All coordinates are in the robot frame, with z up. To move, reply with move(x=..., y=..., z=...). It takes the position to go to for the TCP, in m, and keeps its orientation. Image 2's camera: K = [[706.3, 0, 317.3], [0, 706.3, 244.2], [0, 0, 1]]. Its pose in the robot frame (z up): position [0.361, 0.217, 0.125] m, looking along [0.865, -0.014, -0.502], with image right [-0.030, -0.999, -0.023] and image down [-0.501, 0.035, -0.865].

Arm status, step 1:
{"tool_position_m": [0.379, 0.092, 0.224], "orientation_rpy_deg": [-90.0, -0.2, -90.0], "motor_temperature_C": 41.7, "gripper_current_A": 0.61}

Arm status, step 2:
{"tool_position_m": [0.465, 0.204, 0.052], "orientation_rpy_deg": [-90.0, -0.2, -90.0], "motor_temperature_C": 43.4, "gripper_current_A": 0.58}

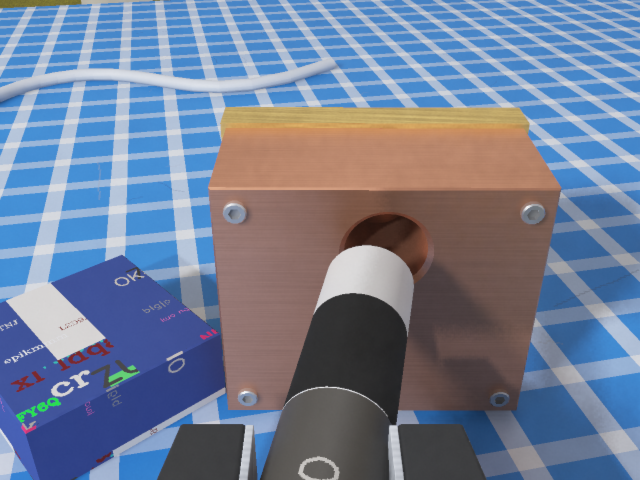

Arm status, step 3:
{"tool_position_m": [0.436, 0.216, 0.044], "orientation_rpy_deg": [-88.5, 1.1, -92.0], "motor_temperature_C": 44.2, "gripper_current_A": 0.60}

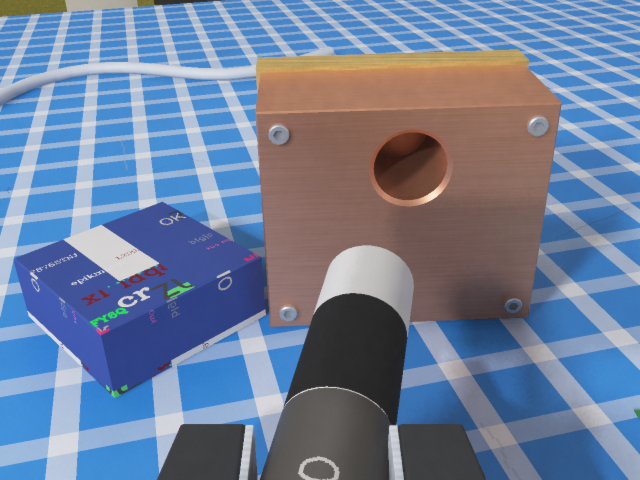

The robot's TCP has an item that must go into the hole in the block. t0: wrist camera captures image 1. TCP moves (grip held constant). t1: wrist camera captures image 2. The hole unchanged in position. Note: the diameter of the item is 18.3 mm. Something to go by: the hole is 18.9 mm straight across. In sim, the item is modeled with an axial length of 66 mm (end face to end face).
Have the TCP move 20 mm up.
move(x=0.436, y=0.216, z=0.064)

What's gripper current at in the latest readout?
0.60 A

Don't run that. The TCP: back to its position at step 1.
move(x=0.379, y=0.092, z=0.224)
